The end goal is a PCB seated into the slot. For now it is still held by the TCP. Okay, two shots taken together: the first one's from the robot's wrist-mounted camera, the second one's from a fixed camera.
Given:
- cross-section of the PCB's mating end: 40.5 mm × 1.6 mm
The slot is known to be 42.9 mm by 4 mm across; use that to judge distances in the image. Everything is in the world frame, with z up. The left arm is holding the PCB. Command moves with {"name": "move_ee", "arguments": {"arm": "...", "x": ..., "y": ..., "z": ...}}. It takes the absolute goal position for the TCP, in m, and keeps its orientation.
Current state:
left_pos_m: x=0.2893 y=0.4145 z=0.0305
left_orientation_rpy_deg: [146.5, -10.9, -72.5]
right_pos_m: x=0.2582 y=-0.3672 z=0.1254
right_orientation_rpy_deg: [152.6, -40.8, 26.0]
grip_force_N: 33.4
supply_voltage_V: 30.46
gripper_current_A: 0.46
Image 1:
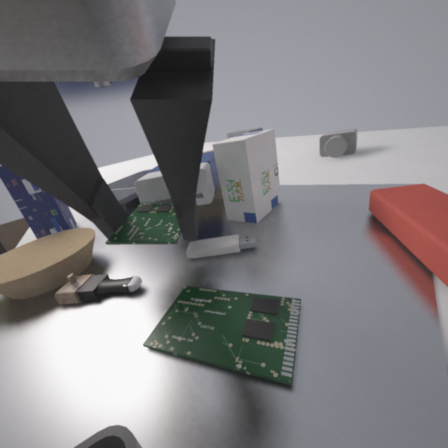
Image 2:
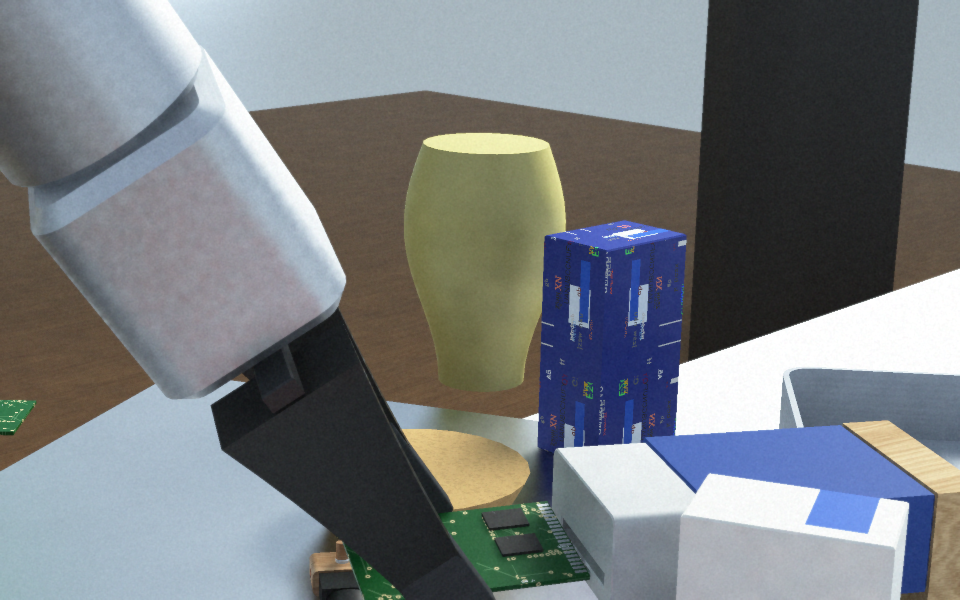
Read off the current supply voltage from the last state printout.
30.46 V
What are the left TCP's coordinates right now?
x=0.2893 y=0.4145 z=0.0305
